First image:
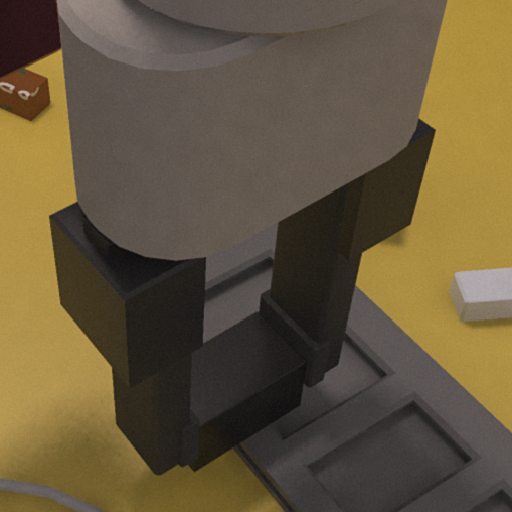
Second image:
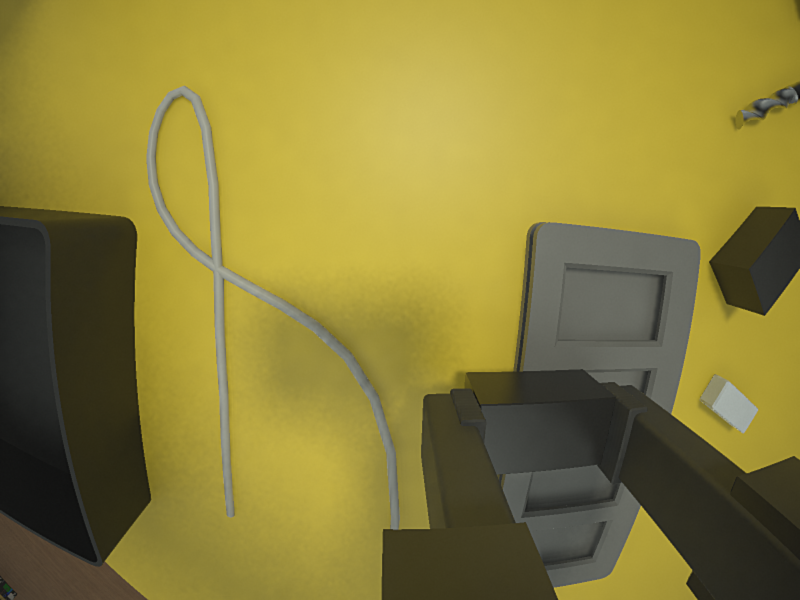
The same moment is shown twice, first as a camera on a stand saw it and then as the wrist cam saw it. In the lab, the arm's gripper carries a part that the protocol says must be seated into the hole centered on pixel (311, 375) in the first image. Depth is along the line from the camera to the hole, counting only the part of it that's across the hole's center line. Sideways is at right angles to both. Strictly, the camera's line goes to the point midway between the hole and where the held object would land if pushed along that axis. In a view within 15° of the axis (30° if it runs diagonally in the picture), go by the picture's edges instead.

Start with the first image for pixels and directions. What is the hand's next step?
Shift the part 26.8 mm right and 21.5 mm to the far side. Then push it straight in.
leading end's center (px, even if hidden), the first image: [224, 412]
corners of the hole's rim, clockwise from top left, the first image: [234, 378], [337, 320], [388, 371], [282, 434]
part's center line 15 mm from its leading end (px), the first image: [226, 387]
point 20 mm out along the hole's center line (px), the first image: [317, 340]
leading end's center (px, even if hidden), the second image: [522, 402]
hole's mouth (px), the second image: [601, 405]
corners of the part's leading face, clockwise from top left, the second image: [466, 372], [581, 369], [571, 428], [461, 434]
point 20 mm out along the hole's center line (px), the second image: [626, 428]
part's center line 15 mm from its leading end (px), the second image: [535, 421]
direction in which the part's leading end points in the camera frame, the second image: [-0.01, -0.19, 0.98]
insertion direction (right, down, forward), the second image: [-0.02, -0.19, 0.98]
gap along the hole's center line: 1.8 mm
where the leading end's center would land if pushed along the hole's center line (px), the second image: [521, 400]
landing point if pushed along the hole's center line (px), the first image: [224, 415]
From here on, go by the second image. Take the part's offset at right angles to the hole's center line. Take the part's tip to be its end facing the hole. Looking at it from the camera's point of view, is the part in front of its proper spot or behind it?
front
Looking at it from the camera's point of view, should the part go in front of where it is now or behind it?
behind
